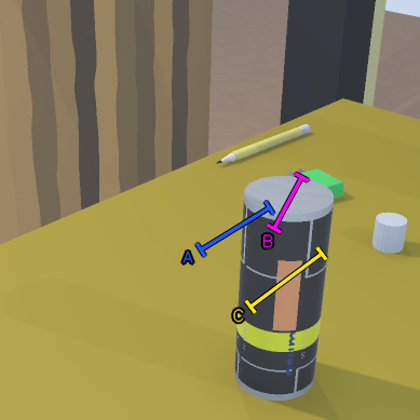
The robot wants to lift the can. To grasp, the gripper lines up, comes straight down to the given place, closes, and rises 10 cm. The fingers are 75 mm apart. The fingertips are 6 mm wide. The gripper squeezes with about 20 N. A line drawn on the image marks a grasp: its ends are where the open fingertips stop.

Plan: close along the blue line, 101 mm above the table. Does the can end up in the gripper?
No.
